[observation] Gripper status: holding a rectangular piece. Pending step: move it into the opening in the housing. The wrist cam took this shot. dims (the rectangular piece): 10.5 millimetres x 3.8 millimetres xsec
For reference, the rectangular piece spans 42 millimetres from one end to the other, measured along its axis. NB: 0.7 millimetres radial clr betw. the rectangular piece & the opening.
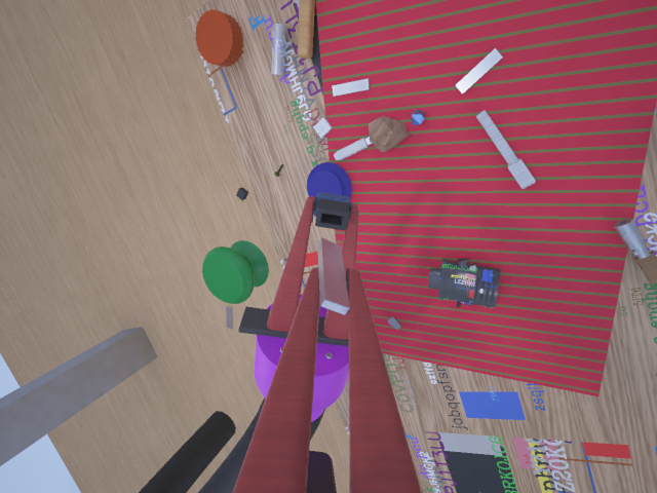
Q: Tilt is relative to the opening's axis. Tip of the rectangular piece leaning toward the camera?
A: Yes
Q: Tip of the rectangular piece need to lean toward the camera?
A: No
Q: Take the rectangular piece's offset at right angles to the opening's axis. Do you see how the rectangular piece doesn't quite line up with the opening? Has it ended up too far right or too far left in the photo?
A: It's ended up too far left.
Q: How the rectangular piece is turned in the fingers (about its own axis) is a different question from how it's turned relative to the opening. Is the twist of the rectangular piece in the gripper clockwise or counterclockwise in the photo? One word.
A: clockwise
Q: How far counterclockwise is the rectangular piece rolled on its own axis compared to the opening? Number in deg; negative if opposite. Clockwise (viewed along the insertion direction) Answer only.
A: -19.5
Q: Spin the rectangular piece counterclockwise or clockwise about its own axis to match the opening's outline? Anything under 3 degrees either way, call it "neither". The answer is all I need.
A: Counterclockwise
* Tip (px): (329, 244)
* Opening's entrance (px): (332, 219)
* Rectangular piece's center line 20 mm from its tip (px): (331, 270)
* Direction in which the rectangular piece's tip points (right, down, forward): [-0.06, -0.55, 0.83]
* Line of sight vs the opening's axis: 20.4 degrees
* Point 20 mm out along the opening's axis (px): (332, 233)
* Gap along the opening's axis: 30.3 mm
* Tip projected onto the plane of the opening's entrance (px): (329, 221)
